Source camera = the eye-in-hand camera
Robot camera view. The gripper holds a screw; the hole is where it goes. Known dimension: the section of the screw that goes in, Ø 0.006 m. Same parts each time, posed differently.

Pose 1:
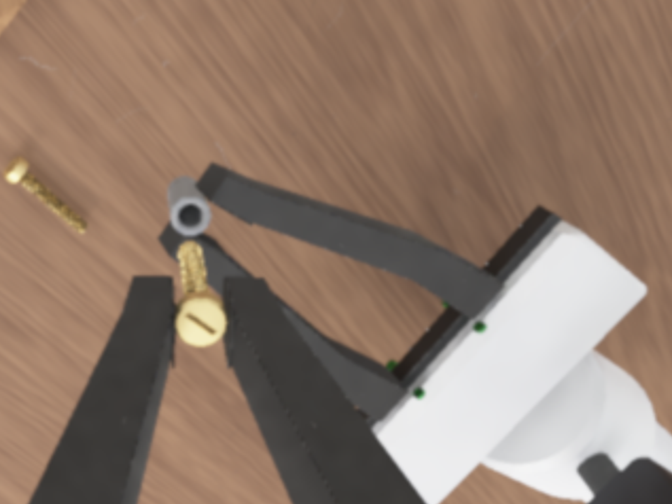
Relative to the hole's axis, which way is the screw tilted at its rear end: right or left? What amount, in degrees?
0°
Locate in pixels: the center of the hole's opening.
[190, 216]

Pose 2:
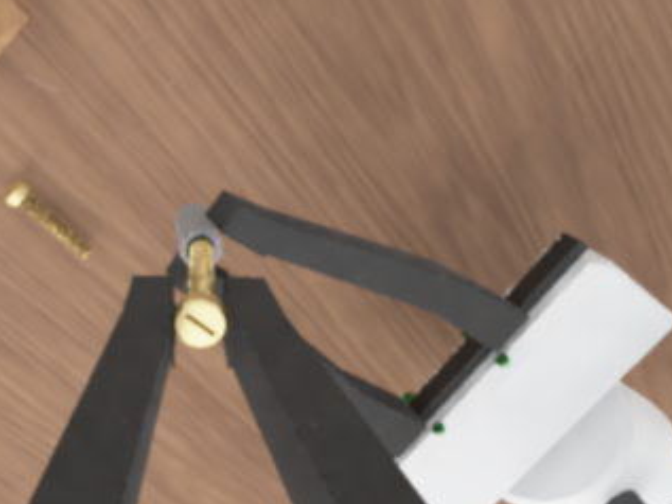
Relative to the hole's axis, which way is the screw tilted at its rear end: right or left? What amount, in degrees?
left, 6°
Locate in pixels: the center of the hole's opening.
[201, 248]

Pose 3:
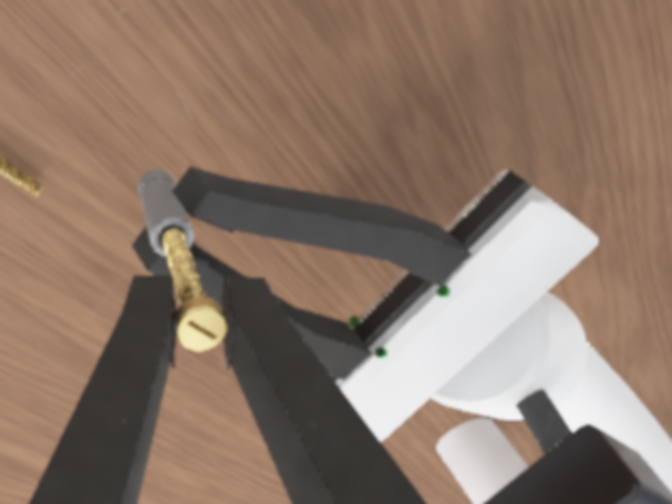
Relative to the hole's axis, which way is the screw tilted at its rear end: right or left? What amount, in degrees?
0°
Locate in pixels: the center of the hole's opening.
[172, 238]

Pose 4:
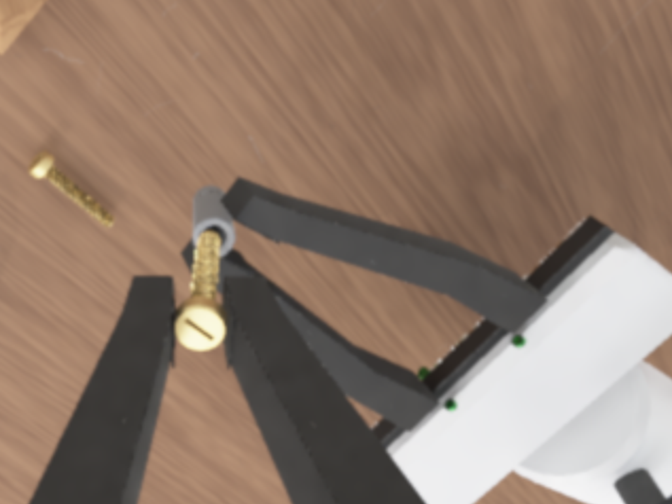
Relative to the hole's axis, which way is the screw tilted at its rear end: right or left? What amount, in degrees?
left, 5°
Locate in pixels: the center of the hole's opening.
[214, 237]

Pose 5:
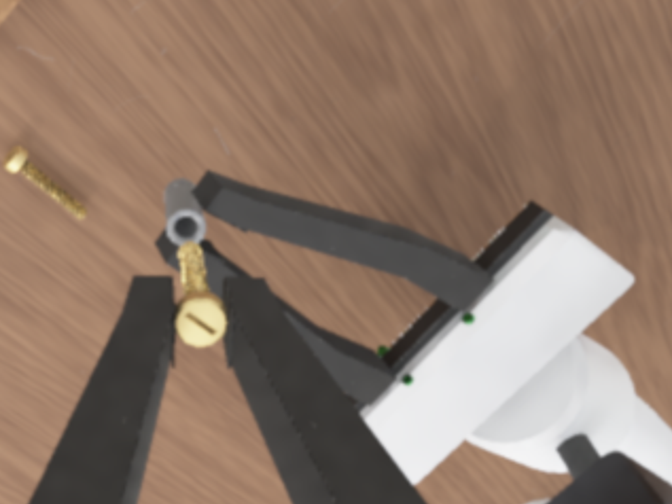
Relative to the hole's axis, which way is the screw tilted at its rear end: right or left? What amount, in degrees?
0°
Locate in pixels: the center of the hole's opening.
[186, 228]

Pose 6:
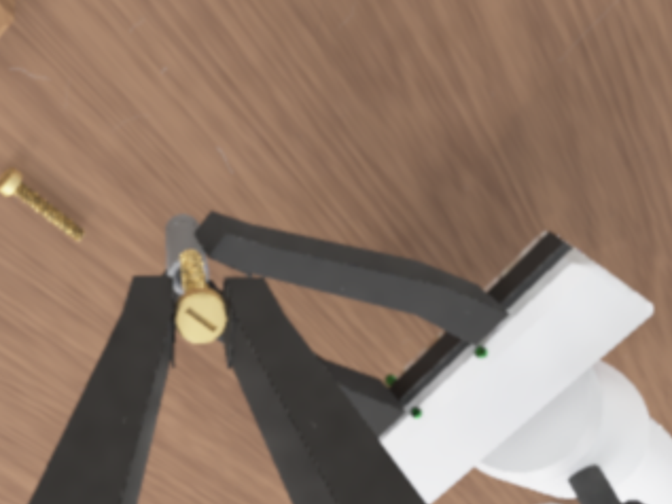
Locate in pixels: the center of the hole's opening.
[188, 276]

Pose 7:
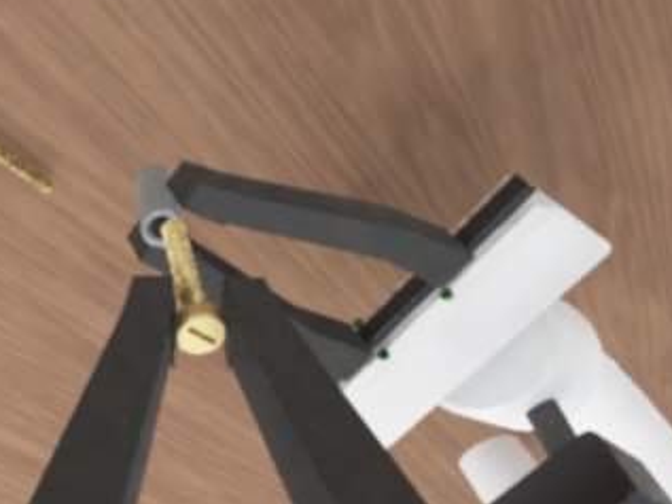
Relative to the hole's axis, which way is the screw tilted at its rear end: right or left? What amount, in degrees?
right, 2°
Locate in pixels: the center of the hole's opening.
[161, 228]

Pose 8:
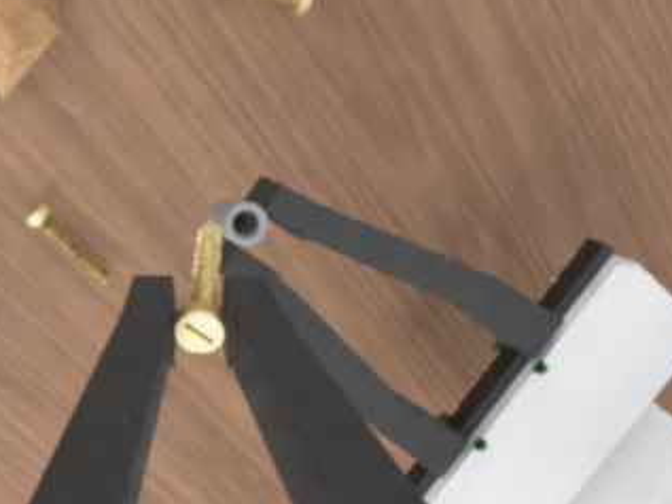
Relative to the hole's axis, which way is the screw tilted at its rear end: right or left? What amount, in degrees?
left, 9°
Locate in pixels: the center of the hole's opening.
[246, 223]
